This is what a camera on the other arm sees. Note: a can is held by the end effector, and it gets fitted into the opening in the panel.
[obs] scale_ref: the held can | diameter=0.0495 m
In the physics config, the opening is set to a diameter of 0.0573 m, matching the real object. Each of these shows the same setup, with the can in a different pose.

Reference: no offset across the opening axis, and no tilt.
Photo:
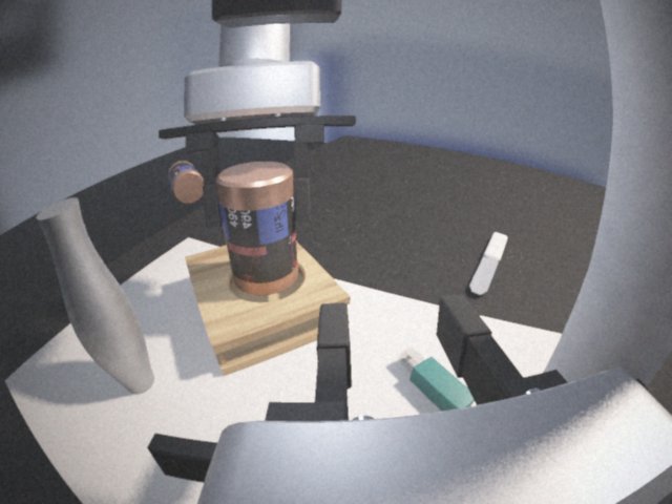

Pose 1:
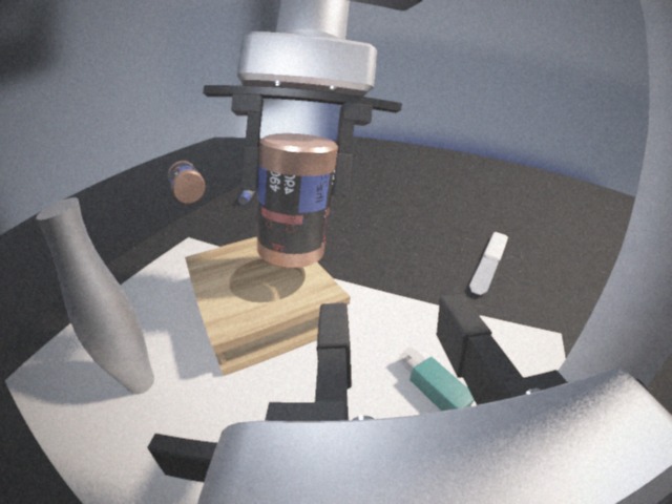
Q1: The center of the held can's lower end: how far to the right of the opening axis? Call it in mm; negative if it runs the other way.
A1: +20
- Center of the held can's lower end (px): [290, 250]
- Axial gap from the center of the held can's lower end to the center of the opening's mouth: 18 mm

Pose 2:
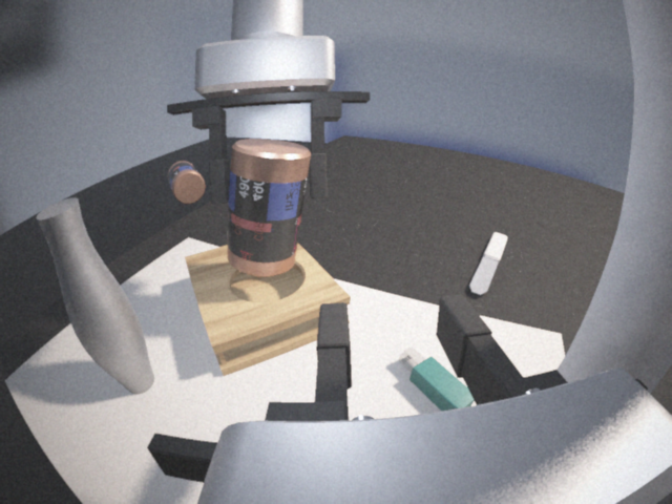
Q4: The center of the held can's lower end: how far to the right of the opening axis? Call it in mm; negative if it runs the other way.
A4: -2
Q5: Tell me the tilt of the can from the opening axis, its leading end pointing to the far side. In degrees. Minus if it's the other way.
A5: 0
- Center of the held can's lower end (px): [261, 258]
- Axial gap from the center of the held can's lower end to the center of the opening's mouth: 17 mm

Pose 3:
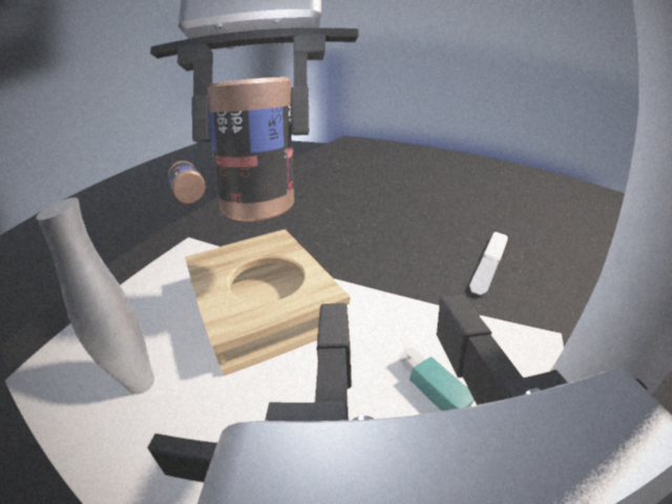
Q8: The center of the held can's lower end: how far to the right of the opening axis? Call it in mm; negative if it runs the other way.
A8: 0
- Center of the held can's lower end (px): [257, 205]
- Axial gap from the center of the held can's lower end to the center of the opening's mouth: 58 mm
